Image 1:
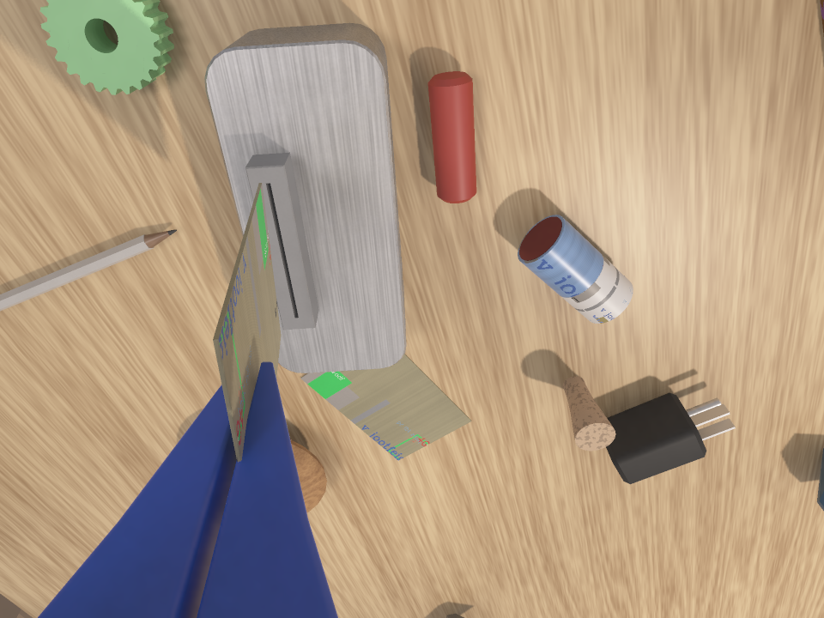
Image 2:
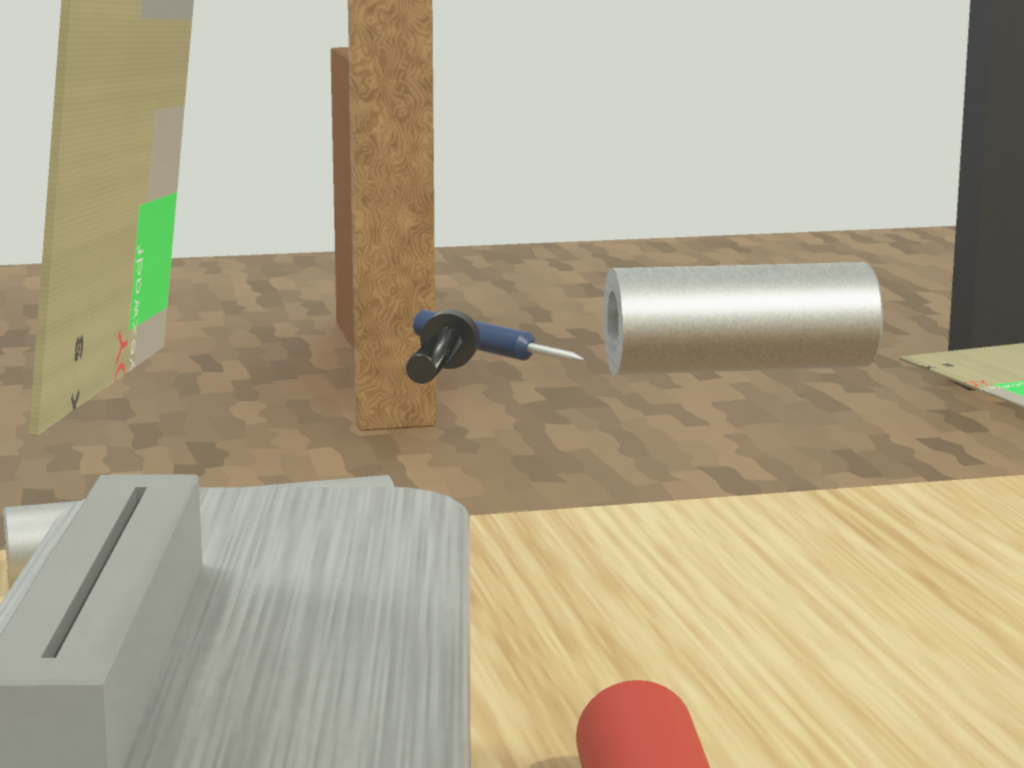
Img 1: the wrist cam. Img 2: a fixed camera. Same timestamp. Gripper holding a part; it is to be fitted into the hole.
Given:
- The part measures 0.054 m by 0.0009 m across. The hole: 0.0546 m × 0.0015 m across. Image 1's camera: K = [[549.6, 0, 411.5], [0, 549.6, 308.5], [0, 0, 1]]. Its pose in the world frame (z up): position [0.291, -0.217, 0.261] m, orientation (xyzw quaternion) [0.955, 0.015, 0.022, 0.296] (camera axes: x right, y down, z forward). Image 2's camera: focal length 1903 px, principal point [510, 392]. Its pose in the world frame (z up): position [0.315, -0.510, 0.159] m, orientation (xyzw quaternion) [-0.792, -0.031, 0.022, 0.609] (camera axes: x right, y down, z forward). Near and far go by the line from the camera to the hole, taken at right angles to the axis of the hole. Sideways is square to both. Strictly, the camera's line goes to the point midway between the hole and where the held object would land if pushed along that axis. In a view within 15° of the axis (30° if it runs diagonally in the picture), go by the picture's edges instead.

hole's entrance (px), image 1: [283, 255]
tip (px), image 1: [270, 264]
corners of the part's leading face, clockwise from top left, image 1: [259, 187], [262, 187], [280, 331], [278, 331]
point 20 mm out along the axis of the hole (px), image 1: [273, 285]
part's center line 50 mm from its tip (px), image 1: [256, 352]
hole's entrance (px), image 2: [100, 561]
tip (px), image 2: [104, 386]
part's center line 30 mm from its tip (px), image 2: [126, 119]
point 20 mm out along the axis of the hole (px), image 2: [90, 388]
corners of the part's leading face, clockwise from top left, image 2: [33, 432], [154, 349], [161, 350], [41, 433]
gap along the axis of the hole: 1.84 cm
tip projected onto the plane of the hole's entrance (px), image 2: [113, 541]
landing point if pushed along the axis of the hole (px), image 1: [280, 238]
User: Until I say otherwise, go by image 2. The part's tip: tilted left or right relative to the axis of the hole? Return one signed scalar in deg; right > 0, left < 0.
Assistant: -7
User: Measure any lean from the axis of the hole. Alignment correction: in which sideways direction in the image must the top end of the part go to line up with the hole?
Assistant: Left
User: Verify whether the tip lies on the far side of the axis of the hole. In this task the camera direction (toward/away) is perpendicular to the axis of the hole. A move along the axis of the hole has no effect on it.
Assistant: yes
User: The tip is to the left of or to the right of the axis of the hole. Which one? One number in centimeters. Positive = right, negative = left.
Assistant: +0.15
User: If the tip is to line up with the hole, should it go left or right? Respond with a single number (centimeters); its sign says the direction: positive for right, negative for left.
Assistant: -0.15
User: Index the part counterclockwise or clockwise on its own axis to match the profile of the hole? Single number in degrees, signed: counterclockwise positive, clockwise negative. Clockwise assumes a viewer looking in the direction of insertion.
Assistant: +4
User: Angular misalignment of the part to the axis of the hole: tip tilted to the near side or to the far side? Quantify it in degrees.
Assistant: near side, 2 deg
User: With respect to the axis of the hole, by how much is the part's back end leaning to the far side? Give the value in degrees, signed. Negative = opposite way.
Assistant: +2
